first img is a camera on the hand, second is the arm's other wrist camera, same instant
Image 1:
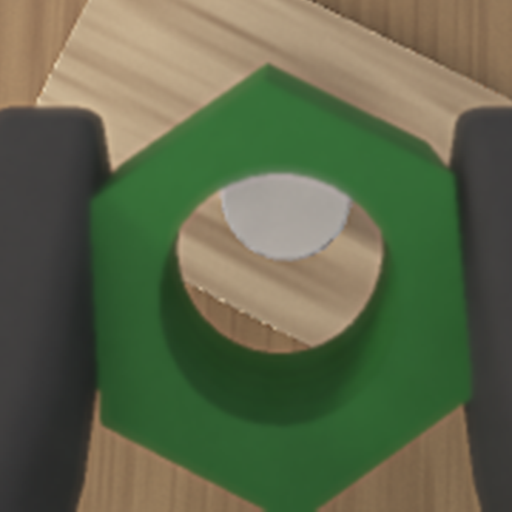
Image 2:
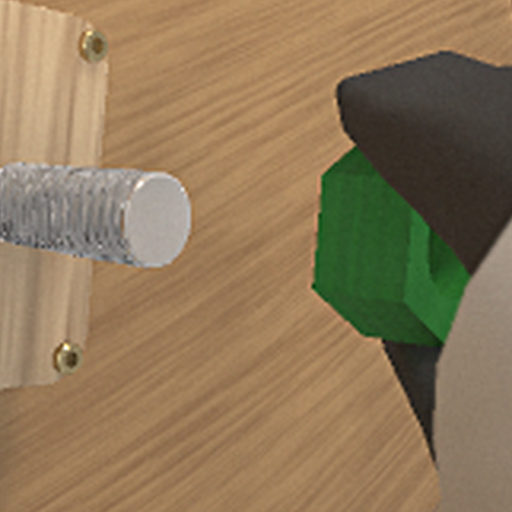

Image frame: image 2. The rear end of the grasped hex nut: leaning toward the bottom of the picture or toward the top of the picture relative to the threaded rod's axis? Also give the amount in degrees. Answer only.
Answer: 2 deg down

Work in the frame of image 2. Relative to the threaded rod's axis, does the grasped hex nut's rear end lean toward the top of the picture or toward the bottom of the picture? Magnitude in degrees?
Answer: 2 deg down

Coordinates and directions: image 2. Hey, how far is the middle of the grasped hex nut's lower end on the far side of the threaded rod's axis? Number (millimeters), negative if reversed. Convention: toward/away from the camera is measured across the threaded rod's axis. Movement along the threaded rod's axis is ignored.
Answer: 2.2

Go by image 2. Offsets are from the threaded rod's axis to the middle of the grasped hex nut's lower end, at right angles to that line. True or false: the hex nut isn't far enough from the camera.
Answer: False

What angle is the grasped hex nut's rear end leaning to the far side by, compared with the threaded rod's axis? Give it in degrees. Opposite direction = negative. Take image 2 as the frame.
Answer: -1

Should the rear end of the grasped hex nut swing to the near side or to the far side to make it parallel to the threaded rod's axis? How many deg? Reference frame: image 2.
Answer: 1 deg to the far side

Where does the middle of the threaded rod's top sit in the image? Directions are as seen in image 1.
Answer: [286, 192]

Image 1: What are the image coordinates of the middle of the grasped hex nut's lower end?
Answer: [280, 245]

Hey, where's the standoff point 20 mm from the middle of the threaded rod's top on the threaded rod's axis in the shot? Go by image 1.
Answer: [282, 230]

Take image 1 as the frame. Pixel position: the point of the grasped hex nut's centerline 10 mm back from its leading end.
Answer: [279, 282]

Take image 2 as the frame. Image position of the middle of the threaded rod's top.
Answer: [160, 220]

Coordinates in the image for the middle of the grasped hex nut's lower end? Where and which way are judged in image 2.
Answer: [371, 229]

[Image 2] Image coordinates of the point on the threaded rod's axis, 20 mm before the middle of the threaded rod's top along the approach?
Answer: [260, 229]

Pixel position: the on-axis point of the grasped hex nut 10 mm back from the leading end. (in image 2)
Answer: [435, 234]

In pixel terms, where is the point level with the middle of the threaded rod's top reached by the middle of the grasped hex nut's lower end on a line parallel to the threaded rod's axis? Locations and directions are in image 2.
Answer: [170, 215]

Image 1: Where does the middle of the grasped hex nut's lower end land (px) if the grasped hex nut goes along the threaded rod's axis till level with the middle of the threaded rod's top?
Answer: [288, 171]

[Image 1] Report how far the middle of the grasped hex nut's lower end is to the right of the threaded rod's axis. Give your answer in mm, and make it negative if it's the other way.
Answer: 0.2

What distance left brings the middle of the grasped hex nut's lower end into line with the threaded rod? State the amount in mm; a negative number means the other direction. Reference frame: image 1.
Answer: 0.2

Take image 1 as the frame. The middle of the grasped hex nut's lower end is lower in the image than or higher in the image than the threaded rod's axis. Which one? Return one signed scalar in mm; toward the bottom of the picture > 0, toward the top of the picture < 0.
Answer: -2.4

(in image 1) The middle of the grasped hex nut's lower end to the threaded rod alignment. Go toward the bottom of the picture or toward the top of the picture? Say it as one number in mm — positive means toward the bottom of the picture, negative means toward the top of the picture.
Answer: 2.4
